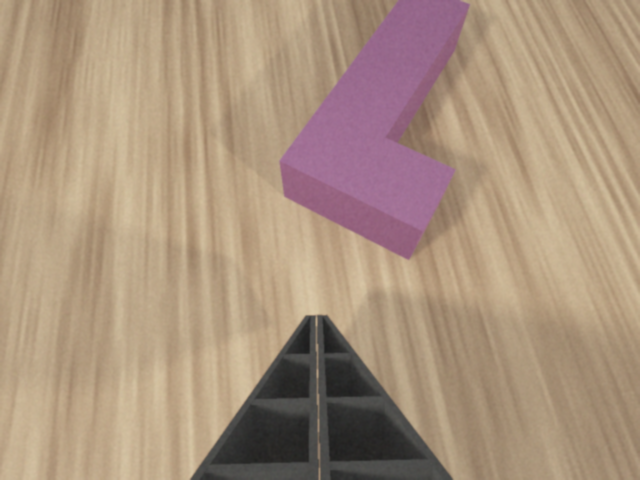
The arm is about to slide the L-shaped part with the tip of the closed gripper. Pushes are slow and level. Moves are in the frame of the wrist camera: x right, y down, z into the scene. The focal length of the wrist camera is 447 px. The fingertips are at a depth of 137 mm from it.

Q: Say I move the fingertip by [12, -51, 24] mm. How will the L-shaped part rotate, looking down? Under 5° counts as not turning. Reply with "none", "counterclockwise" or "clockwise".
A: none
